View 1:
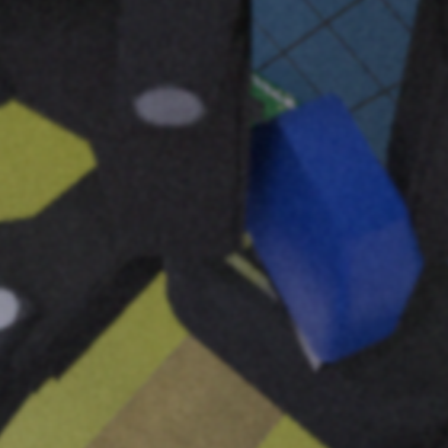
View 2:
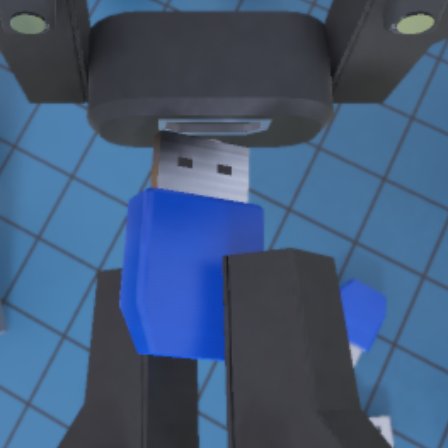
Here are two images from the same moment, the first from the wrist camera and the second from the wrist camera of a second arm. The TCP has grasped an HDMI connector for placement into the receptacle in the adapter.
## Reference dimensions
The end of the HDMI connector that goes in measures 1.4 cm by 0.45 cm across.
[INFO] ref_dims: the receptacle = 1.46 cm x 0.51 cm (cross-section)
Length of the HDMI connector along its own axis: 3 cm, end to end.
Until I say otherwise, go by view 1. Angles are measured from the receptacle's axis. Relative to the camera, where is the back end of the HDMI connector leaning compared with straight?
Toward the camera

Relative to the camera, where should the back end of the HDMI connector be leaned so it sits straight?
Away from the camera

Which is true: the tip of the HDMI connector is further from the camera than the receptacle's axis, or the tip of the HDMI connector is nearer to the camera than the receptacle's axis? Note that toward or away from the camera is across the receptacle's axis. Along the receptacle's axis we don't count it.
nearer

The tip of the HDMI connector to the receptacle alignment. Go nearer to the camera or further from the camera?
further

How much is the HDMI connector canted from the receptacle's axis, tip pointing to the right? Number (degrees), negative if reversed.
-3

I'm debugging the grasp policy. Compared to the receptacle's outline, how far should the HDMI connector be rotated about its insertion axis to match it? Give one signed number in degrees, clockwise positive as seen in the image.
-22°

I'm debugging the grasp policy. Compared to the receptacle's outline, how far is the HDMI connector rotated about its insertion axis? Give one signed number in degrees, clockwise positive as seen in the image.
22°
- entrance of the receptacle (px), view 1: (306, 281)
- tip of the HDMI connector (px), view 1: (303, 303)
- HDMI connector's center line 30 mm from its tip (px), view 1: (341, 165)
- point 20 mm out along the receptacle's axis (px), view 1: (318, 185)
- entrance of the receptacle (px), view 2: (213, 127)
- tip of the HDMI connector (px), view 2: (199, 141)
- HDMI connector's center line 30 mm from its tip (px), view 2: (188, 356)
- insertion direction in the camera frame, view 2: [0.00, -0.94, 0.35]
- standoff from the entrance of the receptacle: 3.4 mm
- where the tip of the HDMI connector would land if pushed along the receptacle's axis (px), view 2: (199, 119)
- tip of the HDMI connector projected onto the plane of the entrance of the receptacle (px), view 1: (301, 317)

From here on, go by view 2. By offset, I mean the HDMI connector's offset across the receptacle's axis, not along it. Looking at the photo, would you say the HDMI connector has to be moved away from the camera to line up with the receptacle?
Yes

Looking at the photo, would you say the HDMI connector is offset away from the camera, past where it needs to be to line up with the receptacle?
No
